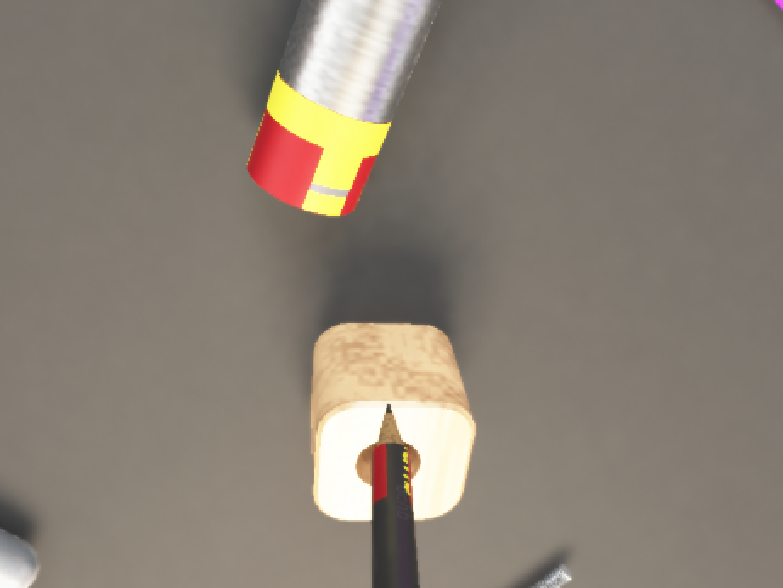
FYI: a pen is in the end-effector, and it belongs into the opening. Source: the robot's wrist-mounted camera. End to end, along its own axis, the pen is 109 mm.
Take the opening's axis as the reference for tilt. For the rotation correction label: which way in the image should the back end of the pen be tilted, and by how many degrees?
Right, 4°
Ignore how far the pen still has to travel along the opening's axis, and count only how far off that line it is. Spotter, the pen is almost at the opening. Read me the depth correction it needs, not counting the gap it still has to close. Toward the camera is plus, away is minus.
-16 mm
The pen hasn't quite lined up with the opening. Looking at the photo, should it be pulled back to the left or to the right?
It should be pulled back to the left.
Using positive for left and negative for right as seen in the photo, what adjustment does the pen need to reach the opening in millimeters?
+2 mm
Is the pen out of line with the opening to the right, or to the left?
right
